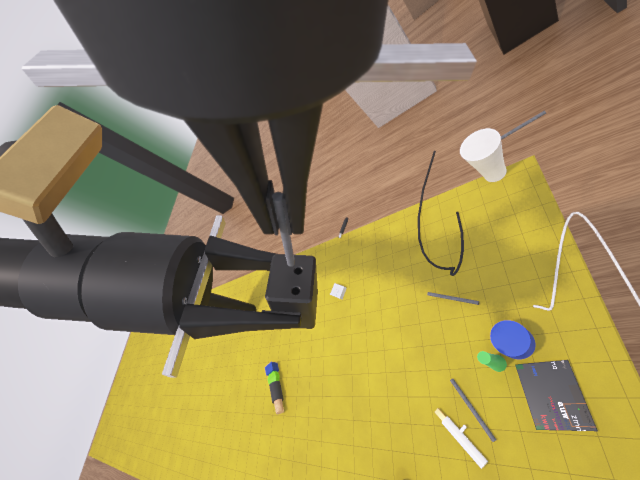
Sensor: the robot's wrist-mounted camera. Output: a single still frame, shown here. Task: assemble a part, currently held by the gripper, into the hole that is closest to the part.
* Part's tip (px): (291, 263)
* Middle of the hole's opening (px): (298, 270)
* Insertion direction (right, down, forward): [0.02, 0.56, 0.83]
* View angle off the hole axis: 28.1 deg
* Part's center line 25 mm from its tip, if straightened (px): (286, 242)
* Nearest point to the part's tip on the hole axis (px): (297, 264)
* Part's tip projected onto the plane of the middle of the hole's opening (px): (292, 269)
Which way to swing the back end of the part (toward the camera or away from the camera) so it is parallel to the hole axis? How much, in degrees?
4.7 deg away
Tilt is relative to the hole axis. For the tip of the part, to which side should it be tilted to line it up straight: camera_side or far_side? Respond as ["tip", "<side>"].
["tip", "camera_side"]
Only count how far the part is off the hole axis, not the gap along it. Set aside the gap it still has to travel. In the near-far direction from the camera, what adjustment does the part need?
Move it nearer the camera.
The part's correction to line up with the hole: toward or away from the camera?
Toward
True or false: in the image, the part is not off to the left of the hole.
False
